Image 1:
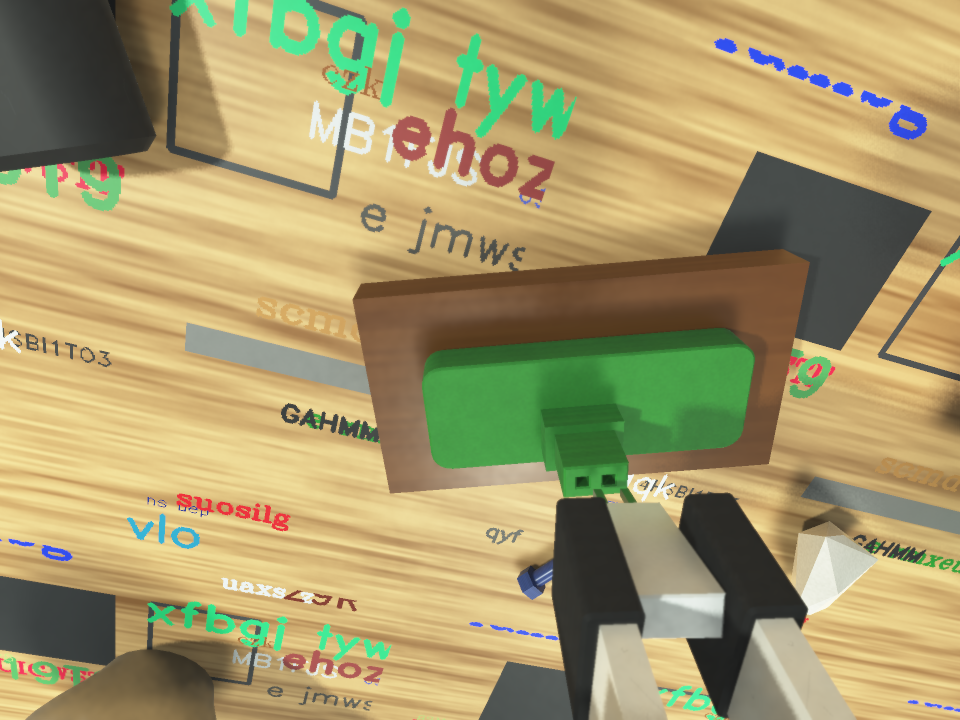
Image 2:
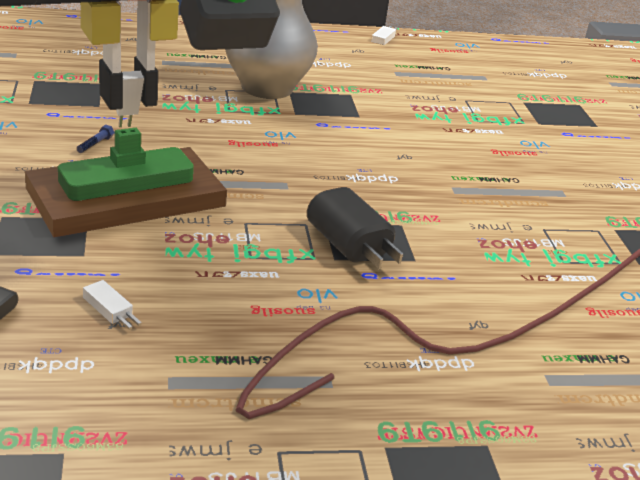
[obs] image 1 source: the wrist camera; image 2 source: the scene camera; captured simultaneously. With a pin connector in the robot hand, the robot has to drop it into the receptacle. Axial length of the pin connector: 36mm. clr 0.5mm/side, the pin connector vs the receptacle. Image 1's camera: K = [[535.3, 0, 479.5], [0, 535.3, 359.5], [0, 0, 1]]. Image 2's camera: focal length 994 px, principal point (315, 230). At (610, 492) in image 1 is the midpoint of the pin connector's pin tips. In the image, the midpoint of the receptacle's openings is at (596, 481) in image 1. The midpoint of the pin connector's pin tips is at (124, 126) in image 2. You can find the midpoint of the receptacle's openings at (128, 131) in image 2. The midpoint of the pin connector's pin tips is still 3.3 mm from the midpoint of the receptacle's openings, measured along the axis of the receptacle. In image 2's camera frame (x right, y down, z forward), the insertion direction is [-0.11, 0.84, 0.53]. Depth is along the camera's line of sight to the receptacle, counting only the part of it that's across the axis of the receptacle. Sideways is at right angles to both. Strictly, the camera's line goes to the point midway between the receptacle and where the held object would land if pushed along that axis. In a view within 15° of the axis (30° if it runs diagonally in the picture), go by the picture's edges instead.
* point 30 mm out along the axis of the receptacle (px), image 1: (642, 617)
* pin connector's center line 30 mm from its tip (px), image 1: (663, 589)
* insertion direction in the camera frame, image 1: [-0.03, -0.44, 0.90]
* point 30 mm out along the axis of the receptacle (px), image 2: (128, 80)
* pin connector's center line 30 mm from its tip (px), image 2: (130, 83)
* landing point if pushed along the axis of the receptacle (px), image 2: (124, 131)
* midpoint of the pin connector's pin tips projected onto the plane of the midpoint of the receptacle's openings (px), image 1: (606, 481)
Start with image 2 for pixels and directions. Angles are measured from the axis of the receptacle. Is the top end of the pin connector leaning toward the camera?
Yes
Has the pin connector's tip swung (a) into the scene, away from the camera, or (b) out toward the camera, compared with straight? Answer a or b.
a
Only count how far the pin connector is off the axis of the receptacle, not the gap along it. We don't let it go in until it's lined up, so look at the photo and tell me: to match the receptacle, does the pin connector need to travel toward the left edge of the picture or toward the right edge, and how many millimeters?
Toward the right edge, 2 mm
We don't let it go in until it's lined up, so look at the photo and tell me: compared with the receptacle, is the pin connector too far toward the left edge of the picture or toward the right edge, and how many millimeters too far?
Toward the left edge, 2 mm
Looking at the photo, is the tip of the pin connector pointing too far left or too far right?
It's pointing too far left.
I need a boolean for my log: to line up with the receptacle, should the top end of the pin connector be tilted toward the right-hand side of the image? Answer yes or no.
no
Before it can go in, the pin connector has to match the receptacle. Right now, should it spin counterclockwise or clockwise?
counterclockwise
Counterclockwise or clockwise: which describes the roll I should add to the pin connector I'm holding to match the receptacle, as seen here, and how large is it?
Counterclockwise, 3°.
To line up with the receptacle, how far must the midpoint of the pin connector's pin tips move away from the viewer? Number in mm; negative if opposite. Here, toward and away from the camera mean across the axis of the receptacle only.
1
